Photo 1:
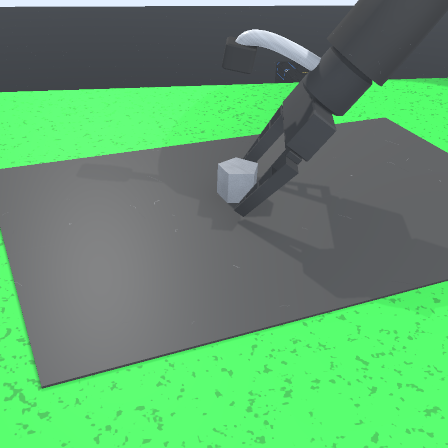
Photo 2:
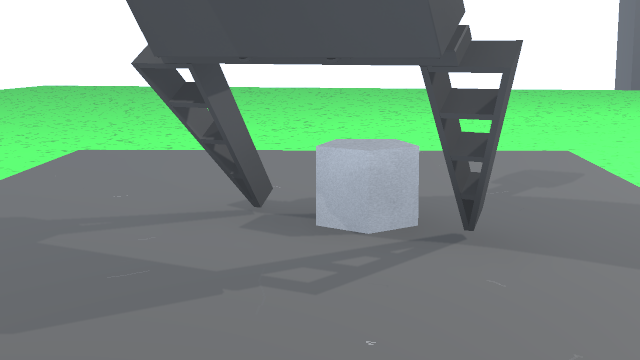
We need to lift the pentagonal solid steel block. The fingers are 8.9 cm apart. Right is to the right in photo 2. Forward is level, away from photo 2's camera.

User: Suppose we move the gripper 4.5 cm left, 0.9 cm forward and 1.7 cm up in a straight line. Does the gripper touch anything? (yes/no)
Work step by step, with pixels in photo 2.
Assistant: Path of the gripper's tip: [361, 207] to [249, 163]
Height above the table: 0.6 cm to 2.3 cm
After 3.2 cm, a finger hits the pentagonal solid steel block at [393, 176].
Answer: yes
